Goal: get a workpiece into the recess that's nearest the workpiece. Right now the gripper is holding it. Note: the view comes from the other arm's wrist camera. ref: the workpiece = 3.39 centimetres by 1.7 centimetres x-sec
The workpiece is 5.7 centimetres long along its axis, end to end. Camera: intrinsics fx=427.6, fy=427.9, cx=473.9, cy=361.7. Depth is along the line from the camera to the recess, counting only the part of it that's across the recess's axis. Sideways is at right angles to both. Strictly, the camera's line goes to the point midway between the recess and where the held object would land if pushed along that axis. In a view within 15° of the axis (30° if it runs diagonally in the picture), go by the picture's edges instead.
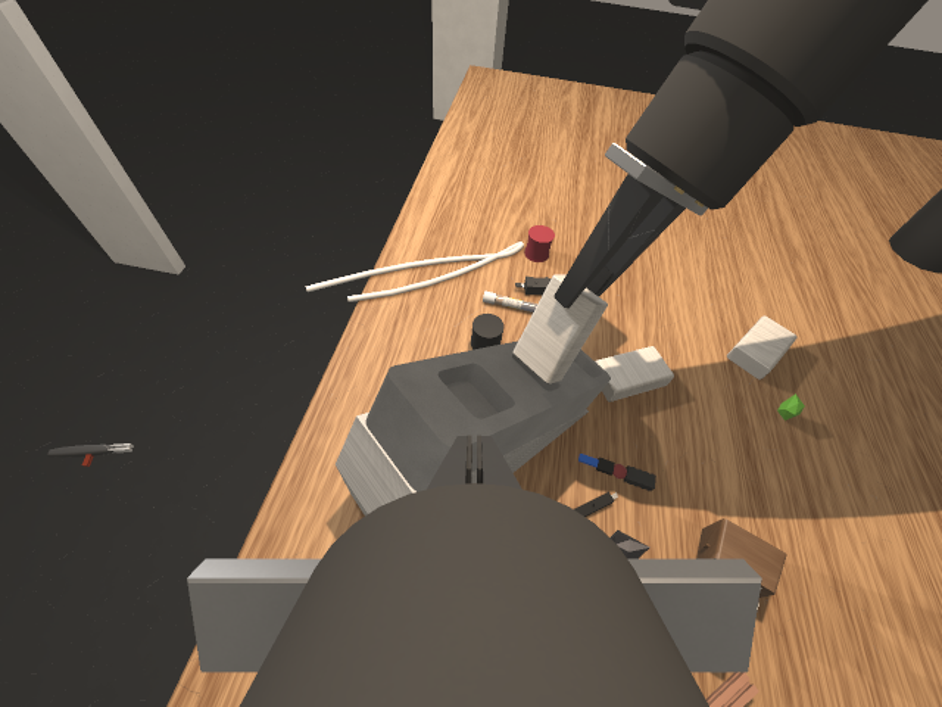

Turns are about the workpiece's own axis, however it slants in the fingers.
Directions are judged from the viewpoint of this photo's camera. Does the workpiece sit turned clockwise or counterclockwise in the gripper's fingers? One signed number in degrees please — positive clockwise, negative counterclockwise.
0
